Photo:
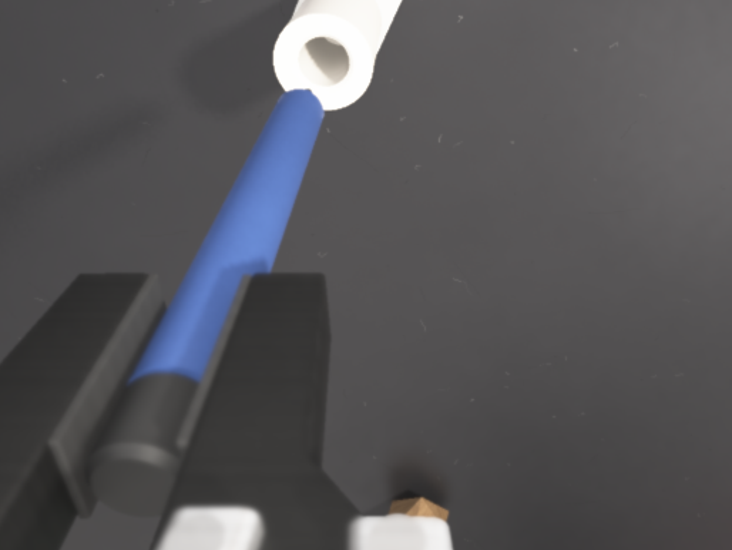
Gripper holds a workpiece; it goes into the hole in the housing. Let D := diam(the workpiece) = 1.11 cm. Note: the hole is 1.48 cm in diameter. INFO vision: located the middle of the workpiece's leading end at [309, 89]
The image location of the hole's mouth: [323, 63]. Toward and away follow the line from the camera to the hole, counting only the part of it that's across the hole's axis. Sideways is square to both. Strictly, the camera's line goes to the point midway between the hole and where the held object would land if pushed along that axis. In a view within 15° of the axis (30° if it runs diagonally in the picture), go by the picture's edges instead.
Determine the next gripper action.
It's lined up and straight, so push it straight in.
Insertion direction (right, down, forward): [0.01, -0.49, 0.87]
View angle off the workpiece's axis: 22°
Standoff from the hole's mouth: 22 mm
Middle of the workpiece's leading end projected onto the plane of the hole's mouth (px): [321, 62]
